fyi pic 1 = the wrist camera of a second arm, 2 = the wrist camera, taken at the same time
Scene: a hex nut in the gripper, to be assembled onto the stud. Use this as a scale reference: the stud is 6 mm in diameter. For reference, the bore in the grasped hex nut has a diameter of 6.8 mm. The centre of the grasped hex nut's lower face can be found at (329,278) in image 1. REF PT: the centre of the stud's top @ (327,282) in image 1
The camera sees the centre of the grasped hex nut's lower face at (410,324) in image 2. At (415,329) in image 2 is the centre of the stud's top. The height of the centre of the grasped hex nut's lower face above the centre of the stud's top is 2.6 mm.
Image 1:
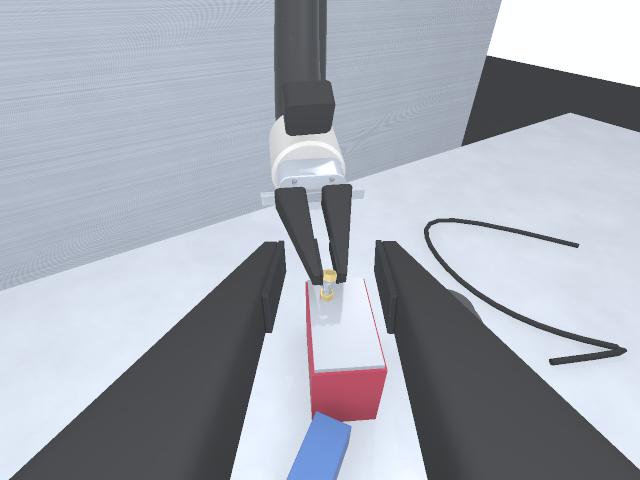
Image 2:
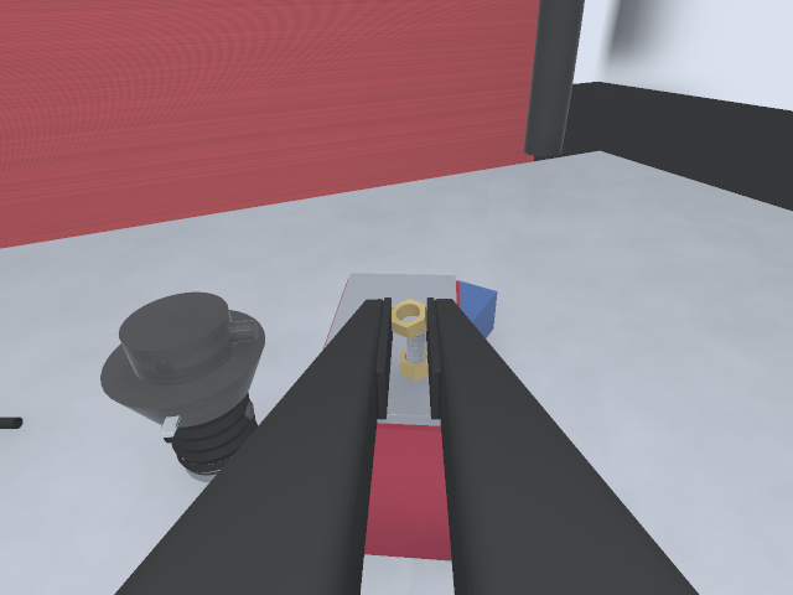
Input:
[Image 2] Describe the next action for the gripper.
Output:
Tilt the hex nut's tail end 9° right and 13° farther from the camera, pivoting on its leading end. Move the hex nut 0.15 cm right and 0.11 cm farther from the camera. Then push it straight on.

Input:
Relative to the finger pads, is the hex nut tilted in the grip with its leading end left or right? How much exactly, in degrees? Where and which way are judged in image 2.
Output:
9° right

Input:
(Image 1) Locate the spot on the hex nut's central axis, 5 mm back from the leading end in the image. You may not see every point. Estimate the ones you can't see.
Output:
(330,272)

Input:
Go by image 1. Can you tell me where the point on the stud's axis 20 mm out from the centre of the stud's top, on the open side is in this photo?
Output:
(328,262)

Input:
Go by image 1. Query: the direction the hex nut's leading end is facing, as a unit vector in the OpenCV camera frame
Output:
[-0.13, 0.90, 0.41]

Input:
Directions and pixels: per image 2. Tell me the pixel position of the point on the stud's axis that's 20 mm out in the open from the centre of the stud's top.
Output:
(415,269)

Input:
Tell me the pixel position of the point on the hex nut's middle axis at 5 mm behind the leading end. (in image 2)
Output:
(408,312)

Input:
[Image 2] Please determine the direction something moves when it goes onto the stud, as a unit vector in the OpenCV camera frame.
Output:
[0.03, 0.84, 0.54]

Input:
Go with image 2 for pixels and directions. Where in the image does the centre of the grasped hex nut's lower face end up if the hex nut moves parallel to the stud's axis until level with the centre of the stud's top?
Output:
(411,331)

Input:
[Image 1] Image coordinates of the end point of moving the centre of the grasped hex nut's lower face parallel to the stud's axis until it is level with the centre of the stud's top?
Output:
(328,281)

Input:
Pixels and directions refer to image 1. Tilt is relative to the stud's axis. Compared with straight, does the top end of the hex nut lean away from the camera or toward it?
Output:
away
